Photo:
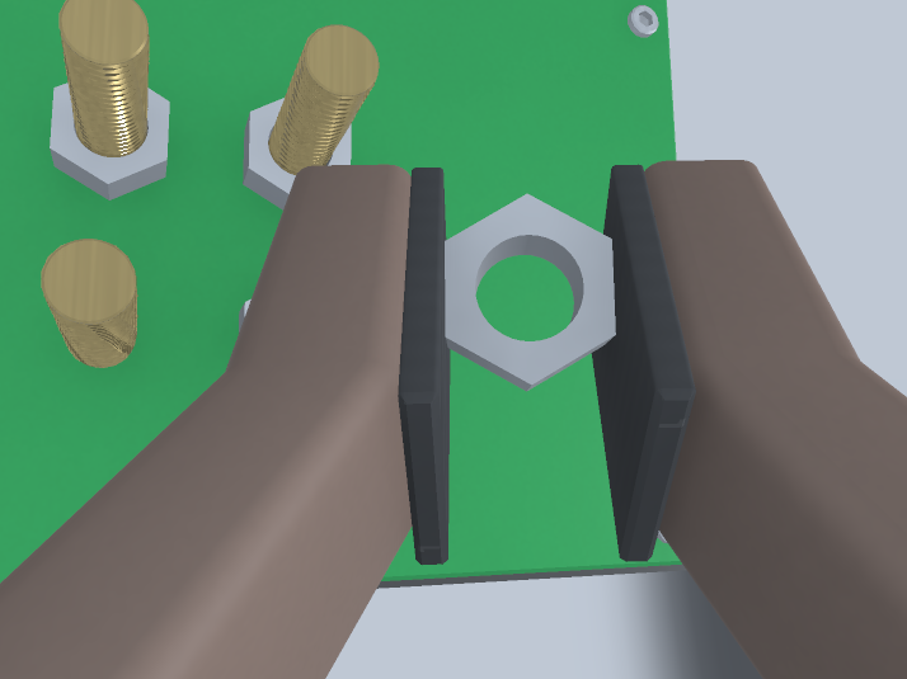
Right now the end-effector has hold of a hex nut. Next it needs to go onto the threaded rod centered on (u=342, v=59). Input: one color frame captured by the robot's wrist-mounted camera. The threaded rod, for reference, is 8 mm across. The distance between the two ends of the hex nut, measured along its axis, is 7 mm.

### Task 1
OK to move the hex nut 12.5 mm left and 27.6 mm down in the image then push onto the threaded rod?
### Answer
Not yet. That move goes the wrong way. Tilt the hex nut's tail end 20 degrees right, pivoting on its leading end. Shift the hex nut 12.5 mm left and 27.6 mm up in the image. Then slide it straight on.
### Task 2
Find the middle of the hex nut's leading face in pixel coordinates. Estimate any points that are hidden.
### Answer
[524, 303]
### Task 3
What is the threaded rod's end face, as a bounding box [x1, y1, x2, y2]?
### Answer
[305, 23, 379, 94]
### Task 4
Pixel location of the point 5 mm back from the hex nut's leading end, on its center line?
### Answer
[528, 292]
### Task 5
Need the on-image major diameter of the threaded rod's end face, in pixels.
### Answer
78
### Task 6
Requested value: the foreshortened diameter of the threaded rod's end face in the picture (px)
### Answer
67
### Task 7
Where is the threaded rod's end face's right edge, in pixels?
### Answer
[379, 65]
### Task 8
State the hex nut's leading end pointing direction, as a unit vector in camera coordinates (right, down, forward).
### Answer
[0.00, 0.15, 0.99]
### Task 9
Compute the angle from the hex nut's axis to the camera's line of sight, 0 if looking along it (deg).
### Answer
10
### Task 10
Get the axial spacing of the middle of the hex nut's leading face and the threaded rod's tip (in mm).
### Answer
16.6
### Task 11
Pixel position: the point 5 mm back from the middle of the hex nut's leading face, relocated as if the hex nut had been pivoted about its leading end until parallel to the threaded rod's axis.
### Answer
[550, 291]
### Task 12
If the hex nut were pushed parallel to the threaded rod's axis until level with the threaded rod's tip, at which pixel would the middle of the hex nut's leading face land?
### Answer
[458, 334]
